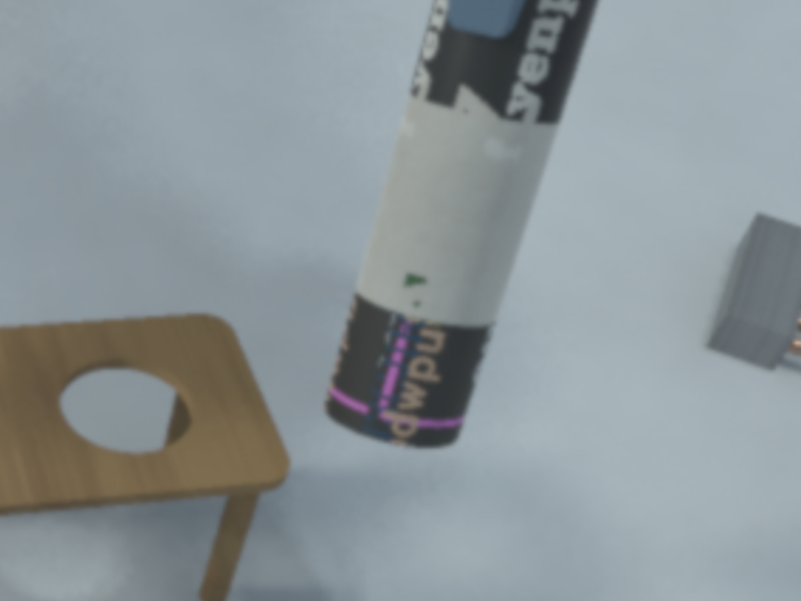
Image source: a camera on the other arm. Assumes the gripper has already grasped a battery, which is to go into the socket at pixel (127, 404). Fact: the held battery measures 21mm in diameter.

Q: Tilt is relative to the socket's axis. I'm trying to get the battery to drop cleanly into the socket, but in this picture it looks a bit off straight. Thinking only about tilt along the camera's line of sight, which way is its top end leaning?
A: Away from the camera
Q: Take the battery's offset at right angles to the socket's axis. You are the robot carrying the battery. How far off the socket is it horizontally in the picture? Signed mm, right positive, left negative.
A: +40.3 mm
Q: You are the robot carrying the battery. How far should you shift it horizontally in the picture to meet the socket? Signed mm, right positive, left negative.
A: -40.3 mm
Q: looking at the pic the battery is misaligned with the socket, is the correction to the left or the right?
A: to the left
